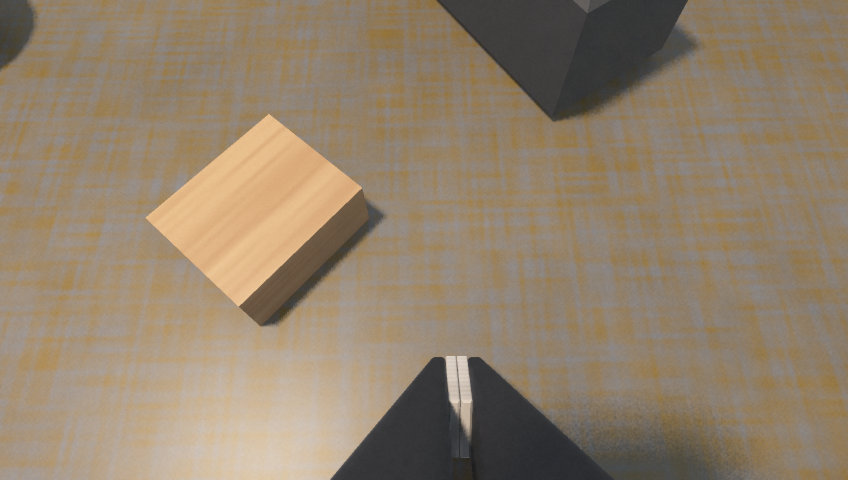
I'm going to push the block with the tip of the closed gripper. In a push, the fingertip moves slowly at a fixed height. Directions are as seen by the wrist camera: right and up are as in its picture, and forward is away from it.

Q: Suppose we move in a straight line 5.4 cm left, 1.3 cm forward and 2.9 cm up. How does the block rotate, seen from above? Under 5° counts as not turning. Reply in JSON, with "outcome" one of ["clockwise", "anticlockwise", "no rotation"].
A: {"outcome": "clockwise"}
